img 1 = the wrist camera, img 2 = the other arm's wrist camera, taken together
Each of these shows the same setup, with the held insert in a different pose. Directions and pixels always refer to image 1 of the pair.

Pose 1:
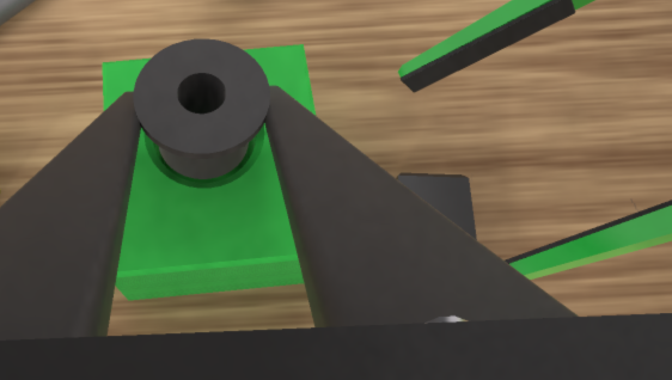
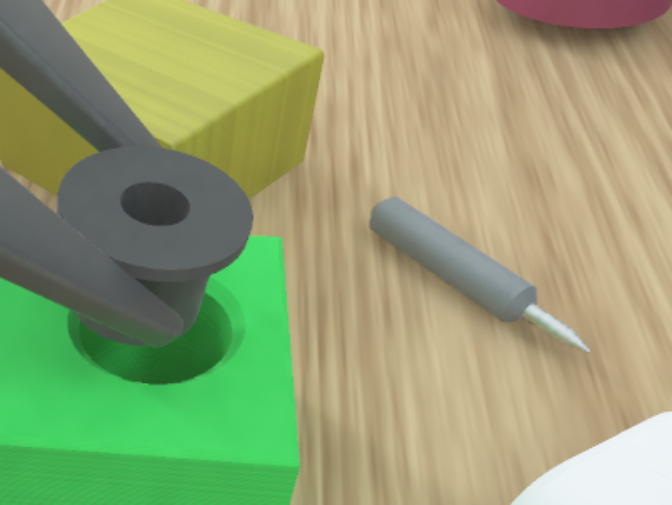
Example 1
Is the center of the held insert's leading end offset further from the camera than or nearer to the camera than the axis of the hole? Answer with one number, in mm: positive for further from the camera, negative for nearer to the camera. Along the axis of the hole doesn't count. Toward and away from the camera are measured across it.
-3.3
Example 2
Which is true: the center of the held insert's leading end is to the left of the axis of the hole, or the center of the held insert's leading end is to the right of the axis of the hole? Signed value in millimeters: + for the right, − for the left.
-0.3
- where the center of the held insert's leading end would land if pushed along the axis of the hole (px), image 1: [203, 144]

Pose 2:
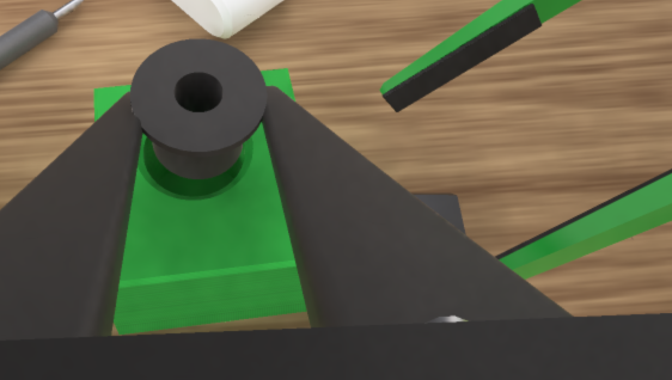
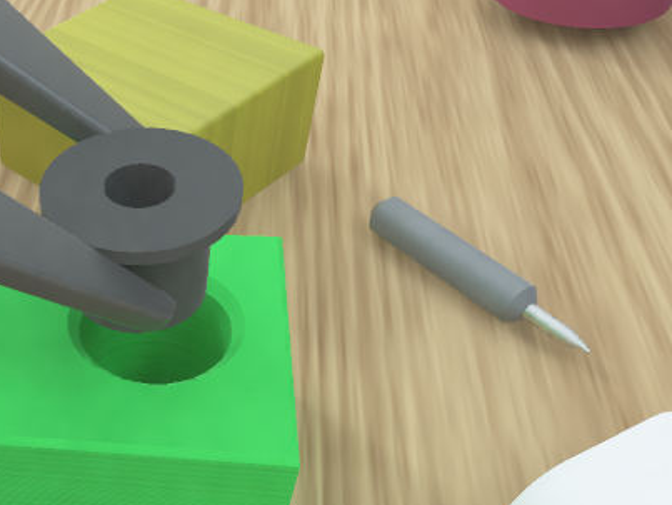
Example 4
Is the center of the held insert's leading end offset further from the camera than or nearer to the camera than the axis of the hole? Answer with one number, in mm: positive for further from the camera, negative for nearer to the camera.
-2.5
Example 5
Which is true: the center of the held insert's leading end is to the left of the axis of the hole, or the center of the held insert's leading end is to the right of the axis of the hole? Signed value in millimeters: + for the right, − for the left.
0.9
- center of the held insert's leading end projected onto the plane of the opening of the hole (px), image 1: [198, 156]

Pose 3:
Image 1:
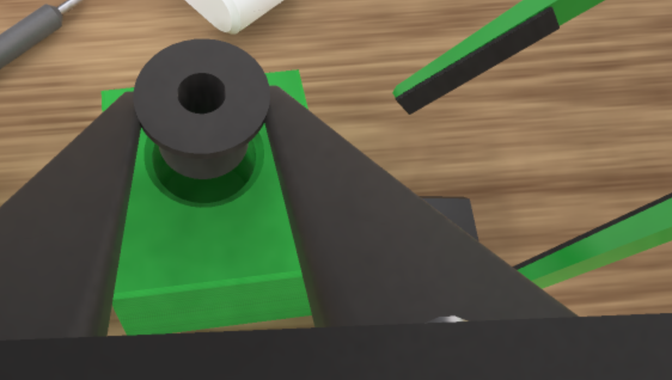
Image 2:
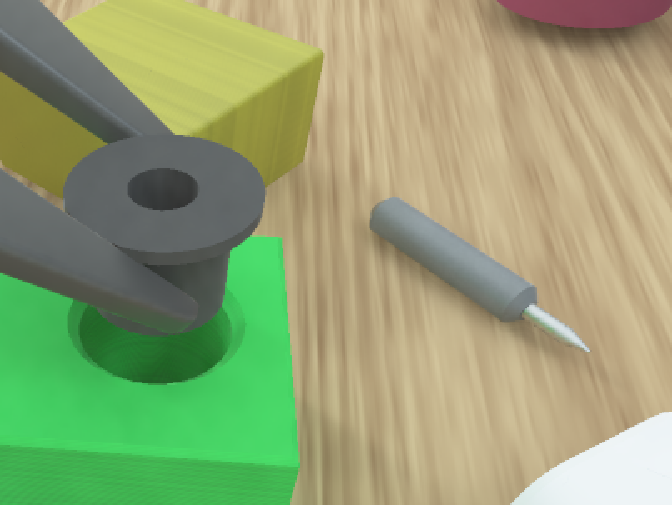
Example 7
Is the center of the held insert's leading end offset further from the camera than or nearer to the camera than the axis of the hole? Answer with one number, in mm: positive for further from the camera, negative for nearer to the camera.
0.0
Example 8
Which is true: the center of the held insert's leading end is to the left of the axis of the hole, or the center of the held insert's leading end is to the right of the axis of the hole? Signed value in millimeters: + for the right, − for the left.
0.0
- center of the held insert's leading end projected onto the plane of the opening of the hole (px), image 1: [203, 151]

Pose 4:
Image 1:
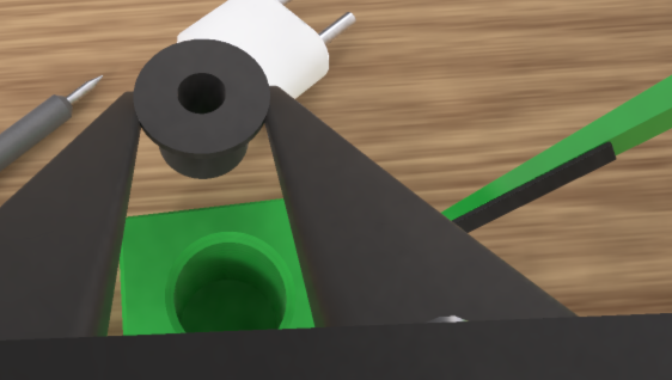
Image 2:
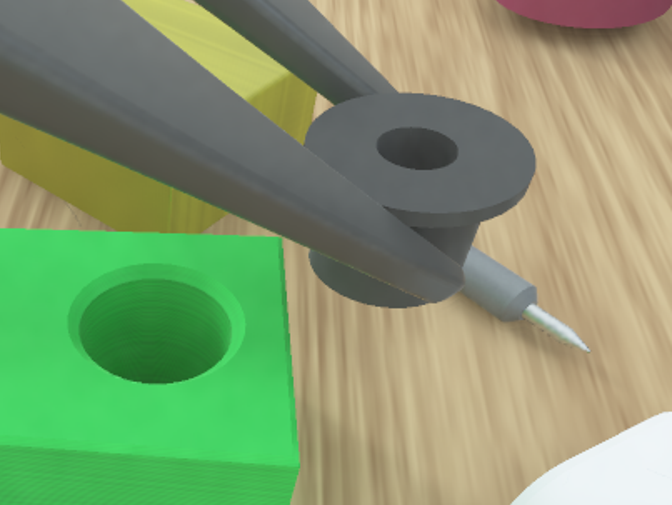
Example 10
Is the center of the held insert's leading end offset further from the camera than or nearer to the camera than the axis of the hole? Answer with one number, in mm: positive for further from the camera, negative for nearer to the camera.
29.0
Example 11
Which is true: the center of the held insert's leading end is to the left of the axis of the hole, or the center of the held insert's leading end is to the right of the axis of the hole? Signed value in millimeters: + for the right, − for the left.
-5.2
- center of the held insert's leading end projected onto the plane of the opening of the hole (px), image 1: [204, 163]
